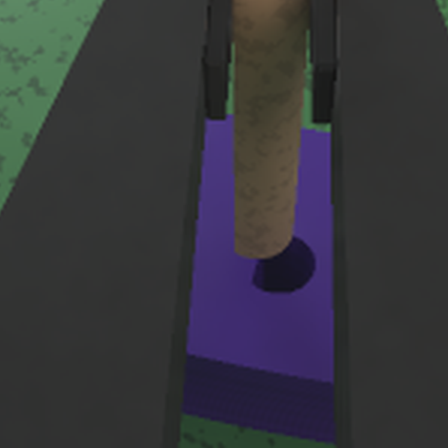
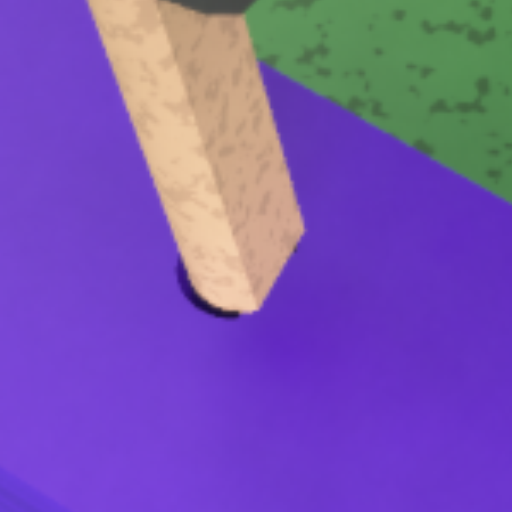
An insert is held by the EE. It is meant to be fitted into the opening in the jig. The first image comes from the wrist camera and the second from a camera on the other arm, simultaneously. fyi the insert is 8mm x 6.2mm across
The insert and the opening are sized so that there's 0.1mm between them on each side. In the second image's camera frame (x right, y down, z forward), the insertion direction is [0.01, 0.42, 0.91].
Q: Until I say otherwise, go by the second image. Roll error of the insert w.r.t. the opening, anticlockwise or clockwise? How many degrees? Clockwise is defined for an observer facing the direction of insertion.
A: 10.7 degrees anticlockwise
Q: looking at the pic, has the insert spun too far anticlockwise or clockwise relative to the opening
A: anticlockwise
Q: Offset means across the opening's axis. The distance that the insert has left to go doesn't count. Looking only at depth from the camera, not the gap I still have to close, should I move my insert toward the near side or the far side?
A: Toward the far side.
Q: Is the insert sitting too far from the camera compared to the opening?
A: No
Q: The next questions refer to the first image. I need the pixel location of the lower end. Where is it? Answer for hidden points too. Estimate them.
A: (256, 228)
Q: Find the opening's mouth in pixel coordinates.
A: (278, 262)
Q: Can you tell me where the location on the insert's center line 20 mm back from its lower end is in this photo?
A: (259, 119)
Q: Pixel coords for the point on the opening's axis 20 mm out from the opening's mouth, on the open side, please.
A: (284, 163)
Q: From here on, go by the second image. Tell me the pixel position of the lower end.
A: (249, 258)
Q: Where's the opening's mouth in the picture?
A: (239, 265)
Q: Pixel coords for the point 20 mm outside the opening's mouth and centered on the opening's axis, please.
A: (177, 80)
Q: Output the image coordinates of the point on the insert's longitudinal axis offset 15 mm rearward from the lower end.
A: (204, 118)
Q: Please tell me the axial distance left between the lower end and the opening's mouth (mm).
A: 4.8
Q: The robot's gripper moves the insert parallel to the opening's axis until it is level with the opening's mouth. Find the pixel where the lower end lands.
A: (262, 298)
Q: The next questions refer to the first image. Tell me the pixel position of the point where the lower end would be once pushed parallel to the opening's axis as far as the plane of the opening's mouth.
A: (256, 249)
